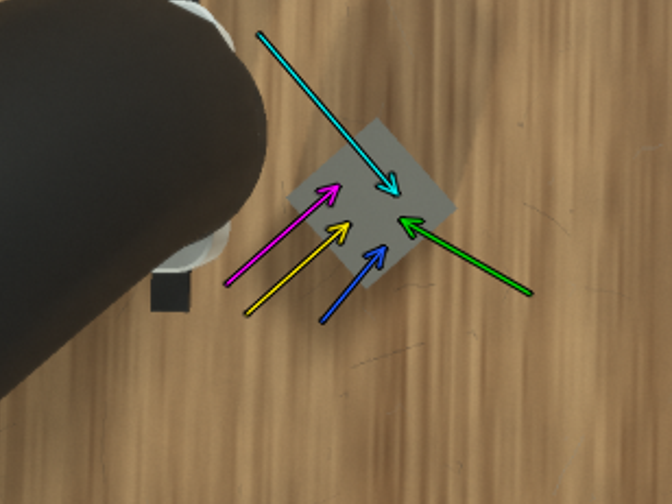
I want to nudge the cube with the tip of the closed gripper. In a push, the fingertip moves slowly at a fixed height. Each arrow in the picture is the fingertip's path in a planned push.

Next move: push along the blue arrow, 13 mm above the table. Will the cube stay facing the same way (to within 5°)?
No
